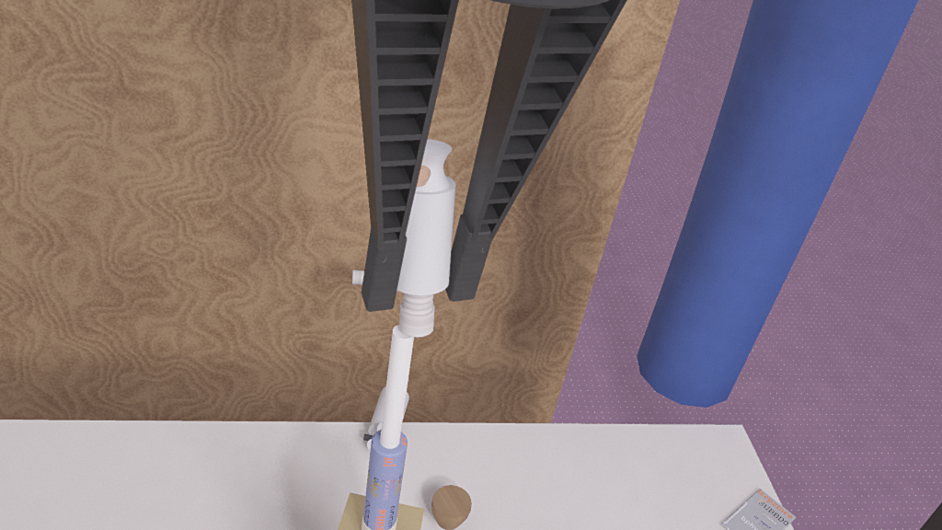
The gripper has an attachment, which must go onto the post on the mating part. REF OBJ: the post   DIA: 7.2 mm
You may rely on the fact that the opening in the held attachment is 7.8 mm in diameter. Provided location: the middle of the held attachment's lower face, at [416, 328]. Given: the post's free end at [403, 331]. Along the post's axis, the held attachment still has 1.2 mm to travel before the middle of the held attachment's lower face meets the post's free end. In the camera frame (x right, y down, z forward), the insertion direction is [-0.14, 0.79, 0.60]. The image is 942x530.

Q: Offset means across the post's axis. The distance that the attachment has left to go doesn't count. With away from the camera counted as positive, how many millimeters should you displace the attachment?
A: -1 mm
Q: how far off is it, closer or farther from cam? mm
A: farther, 1 mm
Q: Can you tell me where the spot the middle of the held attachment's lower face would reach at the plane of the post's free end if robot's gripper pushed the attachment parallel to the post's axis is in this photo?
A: [416, 331]
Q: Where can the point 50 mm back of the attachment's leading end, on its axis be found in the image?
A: [423, 187]
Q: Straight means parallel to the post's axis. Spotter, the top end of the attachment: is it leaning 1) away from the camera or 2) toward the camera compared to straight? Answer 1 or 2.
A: 1
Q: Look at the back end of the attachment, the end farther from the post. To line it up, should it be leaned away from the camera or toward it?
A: Toward it
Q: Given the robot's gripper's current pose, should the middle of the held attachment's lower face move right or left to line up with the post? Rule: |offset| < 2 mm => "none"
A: Left
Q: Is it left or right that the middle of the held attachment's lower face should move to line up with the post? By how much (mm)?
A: Left, 4 mm
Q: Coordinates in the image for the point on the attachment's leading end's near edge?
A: [415, 337]
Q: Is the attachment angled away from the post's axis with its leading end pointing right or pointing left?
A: Right
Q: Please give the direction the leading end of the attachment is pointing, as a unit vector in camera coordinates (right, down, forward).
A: [-0.08, 0.89, 0.45]
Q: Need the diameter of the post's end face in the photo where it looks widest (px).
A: 22 px
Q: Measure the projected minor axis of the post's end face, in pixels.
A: 15 px
